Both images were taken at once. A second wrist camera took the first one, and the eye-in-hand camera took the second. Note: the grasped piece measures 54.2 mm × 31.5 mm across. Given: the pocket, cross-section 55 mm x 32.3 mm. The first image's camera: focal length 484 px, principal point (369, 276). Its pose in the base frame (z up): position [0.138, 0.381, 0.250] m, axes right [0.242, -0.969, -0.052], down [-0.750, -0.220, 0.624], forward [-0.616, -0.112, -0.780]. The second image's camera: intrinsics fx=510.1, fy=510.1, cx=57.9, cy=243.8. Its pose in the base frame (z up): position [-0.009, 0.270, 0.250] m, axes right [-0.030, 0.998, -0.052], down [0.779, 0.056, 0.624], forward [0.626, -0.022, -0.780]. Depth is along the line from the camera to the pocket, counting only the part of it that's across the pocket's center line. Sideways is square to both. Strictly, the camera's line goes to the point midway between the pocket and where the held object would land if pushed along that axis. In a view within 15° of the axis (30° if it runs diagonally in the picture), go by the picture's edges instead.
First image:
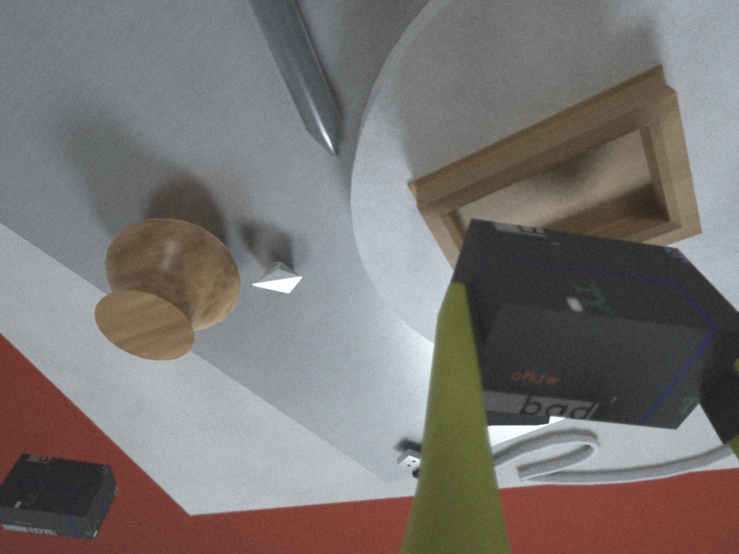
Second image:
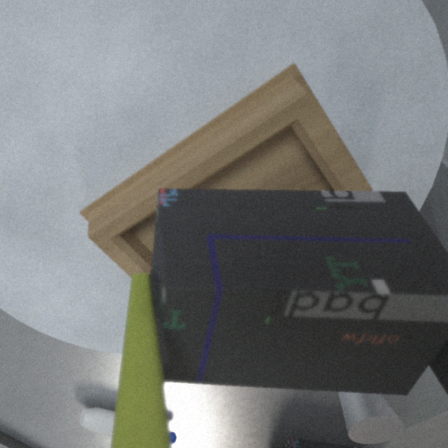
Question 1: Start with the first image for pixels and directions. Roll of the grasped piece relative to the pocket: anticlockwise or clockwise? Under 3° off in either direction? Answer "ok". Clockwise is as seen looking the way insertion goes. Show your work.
Across its leading end, its midline runs from (453, 269) to (645, 295)
Matched to the pocket, that would run from (458, 320) to (657, 239)
So it's rolled about 39° clockwise
So: clockwise
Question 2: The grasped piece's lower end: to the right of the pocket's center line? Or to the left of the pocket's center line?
left
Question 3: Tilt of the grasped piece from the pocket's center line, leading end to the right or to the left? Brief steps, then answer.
Leading end at (551, 282)
30 mm back along its center line: (594, 365)
If it were straight, that would be at (584, 369)
The difference has a component of 10.6 px to the right
At about 4.87 px/mm, that's 10.6 / 4.87 = 2.2 mm
Its rear end leans asin(2.2 / 30) = 4° that way, so its leading end points to the left
So: left
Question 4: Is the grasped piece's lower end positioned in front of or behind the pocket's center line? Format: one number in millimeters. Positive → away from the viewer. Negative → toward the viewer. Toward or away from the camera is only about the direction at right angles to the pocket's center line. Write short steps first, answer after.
The first image: leading end at (551, 282), pocket at (559, 220)
The second image: leading end at (263, 240), pocket at (229, 225)
Let g be the gap along the axis, d the offset away from the first image's camera, and s the offset to the right in the first image
s ≈ -8.2 mm
In the first image it looks 14.2 mm out along the axis: 0.59 g + 0.81 d + 0.04 s = 14.2
In the second image it looks 6.2 mm out along the axis: 0.63 g - 0.74 d + 0.22 s = 6.2
Solving: g = 18.2 mm, d = 4.7 mm
So: +4.7
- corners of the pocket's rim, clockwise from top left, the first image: (447, 216), (651, 127), (673, 225), (488, 292)
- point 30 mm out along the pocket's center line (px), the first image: (591, 288)
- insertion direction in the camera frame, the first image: [0.05, -0.62, 0.78]
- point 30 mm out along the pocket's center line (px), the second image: (255, 299)
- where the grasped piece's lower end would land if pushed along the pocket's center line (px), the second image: (246, 199)
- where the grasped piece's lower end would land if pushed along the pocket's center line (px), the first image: (537, 243)
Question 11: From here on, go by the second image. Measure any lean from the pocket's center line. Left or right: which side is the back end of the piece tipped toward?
Left
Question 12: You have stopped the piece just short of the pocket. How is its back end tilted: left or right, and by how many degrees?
Left, 4°
